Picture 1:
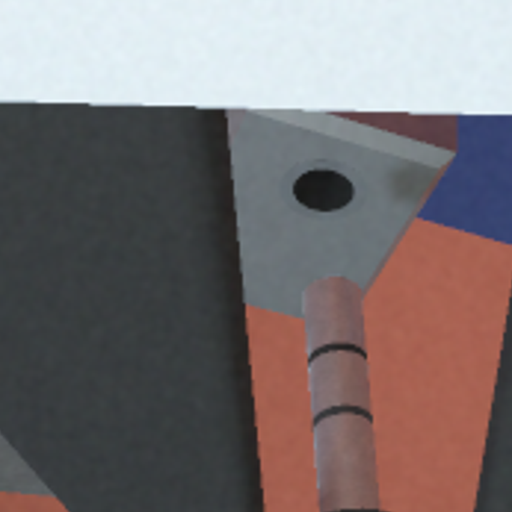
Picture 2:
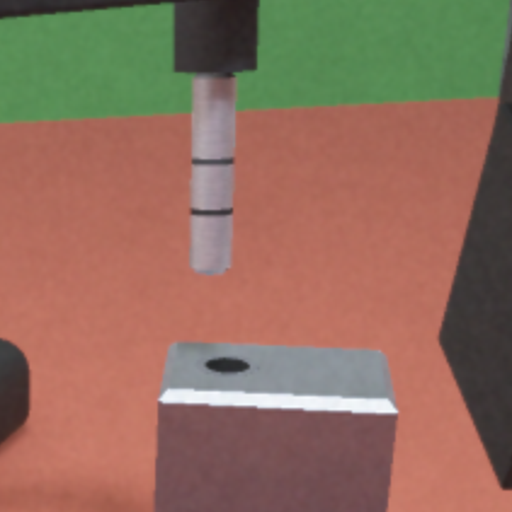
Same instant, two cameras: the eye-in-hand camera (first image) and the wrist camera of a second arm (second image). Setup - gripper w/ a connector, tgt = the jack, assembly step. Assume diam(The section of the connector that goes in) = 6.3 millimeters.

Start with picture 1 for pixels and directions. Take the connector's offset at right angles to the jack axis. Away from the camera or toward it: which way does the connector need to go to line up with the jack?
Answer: away

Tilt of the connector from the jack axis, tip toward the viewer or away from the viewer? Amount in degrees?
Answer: 0°

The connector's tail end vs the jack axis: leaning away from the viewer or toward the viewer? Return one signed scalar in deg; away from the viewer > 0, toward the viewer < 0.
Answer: 0
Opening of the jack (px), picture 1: (323, 190)
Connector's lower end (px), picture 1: (331, 287)
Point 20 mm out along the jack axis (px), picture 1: (316, 343)
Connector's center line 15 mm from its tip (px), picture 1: (341, 409)
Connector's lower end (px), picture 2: (210, 272)
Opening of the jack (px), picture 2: (227, 365)
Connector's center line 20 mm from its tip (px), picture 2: (213, 139)
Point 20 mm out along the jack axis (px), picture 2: (234, 241)
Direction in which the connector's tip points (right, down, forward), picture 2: [0.03, 0.95, 0.31]
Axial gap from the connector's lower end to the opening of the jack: 15.0 mm
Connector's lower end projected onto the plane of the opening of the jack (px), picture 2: (205, 363)
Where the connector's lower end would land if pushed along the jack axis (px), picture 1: (336, 172)
